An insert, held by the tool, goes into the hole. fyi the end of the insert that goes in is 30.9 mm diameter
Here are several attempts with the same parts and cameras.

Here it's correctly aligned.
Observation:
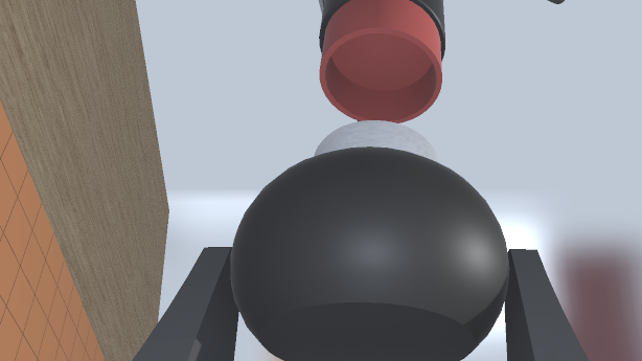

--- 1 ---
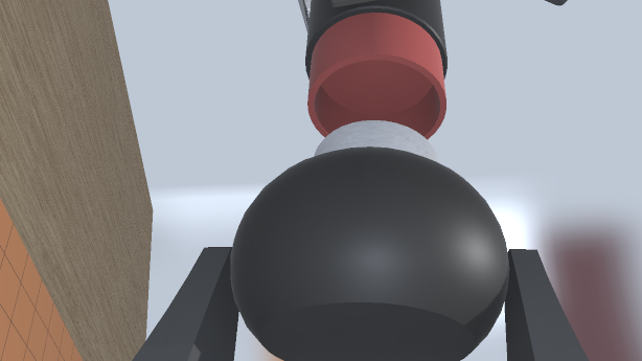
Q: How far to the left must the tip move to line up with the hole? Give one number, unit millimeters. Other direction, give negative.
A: -0.3
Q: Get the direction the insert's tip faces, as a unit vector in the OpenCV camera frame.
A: [0.01, -0.84, 0.54]
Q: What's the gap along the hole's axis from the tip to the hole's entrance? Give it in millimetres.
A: 11.2 mm

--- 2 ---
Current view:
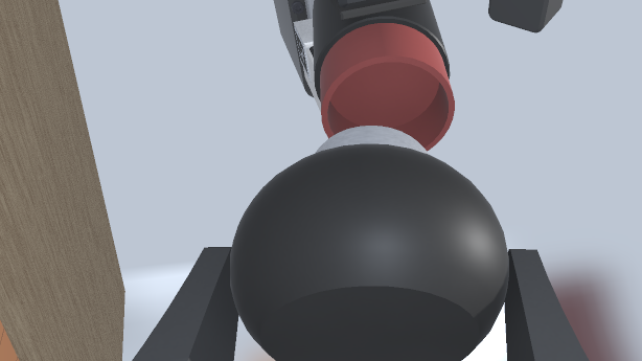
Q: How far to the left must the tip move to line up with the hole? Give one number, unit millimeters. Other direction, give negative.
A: -6.1
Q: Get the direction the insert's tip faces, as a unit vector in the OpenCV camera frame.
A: [-0.04, -0.78, 0.62]
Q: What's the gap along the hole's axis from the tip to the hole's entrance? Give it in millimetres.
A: 11.9 mm
